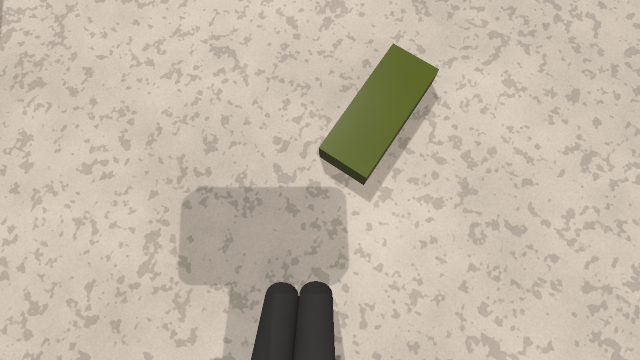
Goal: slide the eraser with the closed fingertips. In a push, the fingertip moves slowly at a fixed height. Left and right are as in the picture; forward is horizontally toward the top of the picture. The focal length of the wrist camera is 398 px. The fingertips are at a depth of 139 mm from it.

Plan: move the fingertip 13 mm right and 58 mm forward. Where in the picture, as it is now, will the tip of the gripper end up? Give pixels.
(336, 150)

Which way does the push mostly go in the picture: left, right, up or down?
up

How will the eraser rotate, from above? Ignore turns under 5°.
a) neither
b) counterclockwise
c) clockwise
c

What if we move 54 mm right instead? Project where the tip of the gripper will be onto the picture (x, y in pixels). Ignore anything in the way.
(454, 307)

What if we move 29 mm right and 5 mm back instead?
(385, 323)

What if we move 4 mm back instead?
(300, 319)

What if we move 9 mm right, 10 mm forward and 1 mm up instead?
(326, 277)
